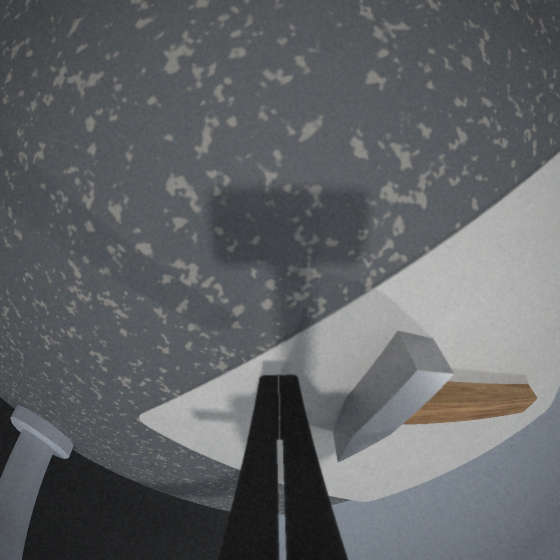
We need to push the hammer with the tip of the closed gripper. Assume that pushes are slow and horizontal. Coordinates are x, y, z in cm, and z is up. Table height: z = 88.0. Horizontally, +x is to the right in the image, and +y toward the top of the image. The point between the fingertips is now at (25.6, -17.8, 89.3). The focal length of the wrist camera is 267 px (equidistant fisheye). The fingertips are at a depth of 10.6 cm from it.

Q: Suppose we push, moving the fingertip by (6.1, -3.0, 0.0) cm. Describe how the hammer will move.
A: It slides along with almost no turn.

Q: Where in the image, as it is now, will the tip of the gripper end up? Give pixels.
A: (393, 404)

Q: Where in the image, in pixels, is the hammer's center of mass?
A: (399, 402)
